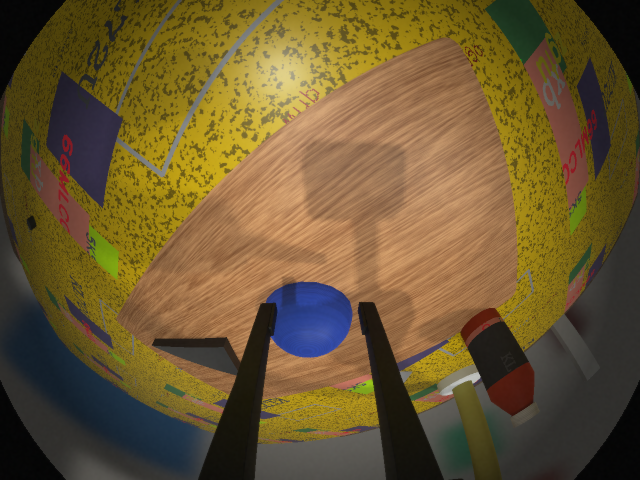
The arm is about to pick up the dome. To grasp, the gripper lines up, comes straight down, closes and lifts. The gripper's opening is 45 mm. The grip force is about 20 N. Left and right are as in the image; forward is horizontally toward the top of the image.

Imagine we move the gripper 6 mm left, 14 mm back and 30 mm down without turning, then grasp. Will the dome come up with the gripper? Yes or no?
No

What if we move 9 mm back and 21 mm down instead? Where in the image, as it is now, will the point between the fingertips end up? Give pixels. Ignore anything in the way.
(317, 293)
